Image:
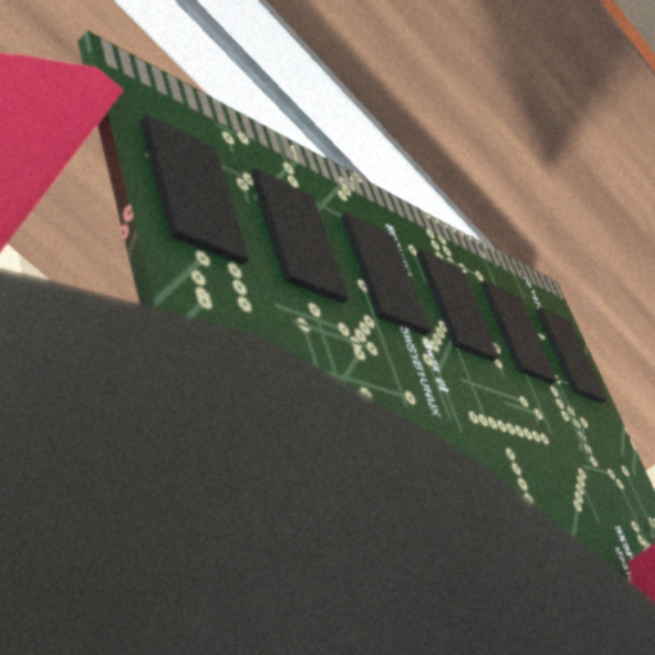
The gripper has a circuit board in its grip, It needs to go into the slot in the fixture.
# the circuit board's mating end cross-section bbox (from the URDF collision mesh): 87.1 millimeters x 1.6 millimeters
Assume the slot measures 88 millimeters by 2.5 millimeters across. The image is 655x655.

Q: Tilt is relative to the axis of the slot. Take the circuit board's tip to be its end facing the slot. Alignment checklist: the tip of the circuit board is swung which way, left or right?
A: left
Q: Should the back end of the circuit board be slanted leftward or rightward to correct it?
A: It should be slanted leftward.
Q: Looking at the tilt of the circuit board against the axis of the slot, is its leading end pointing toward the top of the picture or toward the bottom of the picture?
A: up
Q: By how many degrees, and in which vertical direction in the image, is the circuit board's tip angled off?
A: 31° up
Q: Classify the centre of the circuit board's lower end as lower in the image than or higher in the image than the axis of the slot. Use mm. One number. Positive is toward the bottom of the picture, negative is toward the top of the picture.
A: 2
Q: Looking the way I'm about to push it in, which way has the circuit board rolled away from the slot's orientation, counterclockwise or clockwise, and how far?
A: Counterclockwise, 4°.
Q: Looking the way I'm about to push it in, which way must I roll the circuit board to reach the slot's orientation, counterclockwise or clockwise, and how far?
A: Clockwise, 4°.
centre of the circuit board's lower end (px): (375, 189)
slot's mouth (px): (292, 111)
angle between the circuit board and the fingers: 34°
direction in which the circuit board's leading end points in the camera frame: [-0.30, -0.83, 0.47]
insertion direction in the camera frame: [-0.07, -0.46, 0.88]
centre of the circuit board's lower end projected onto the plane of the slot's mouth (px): (367, 126)
